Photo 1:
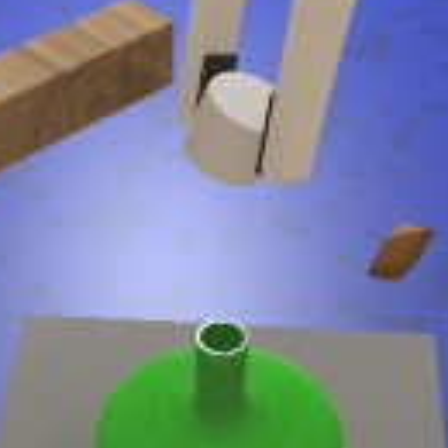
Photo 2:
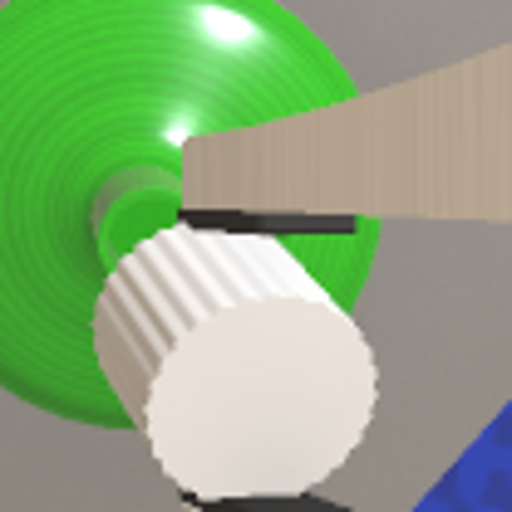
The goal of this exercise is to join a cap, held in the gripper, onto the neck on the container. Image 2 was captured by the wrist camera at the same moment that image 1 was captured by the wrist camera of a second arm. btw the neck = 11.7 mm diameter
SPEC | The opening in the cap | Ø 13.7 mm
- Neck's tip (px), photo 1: (222, 337)
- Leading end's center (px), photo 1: (224, 155)
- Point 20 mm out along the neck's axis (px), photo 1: (224, 266)
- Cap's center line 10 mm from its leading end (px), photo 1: (242, 118)
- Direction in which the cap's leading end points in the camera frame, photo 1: [-0.37, 0.72, 0.59]
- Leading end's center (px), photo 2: (198, 318)
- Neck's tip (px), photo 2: (153, 243)
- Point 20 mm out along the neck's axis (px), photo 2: (165, 279)
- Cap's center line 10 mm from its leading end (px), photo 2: (241, 375)
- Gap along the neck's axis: 47.1 mm
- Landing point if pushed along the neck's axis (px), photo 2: (161, 223)
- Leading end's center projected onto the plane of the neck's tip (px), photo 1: (219, 330)

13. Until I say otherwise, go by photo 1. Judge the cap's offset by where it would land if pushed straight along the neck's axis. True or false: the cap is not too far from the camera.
False

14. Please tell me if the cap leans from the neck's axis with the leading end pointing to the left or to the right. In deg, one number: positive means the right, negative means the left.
-20

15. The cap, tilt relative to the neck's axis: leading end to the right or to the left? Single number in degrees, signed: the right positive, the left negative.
-20
